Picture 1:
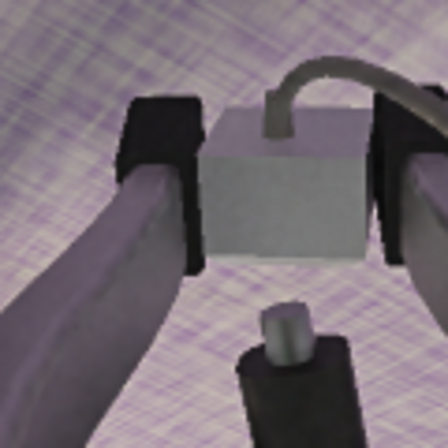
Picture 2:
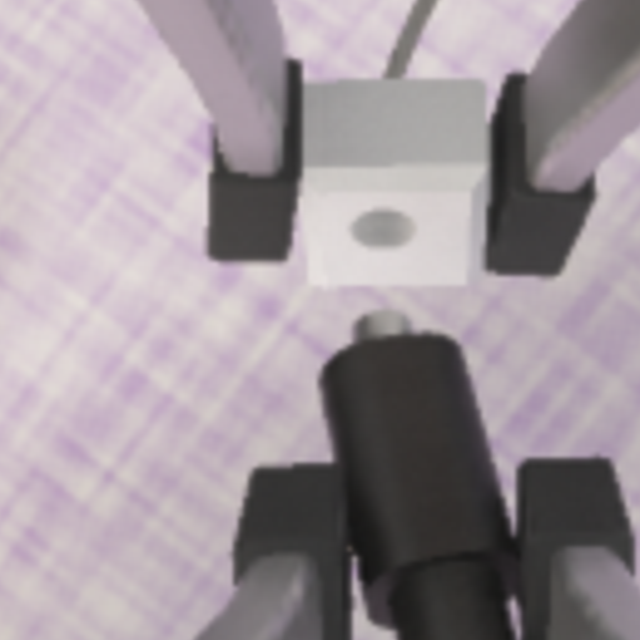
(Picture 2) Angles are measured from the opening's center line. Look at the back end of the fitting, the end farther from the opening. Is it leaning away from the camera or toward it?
Toward it
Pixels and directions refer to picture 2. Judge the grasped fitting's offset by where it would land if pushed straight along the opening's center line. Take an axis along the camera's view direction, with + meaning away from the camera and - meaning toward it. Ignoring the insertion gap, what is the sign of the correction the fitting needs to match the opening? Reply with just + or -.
-
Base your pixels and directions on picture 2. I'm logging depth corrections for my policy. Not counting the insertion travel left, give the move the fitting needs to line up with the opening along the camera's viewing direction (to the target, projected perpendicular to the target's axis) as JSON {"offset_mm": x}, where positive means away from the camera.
{"offset_mm": -4}
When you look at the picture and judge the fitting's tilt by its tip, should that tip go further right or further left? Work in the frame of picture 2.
The tip should go further right.
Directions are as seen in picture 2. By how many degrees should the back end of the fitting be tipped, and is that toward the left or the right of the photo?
10°, toward the left.
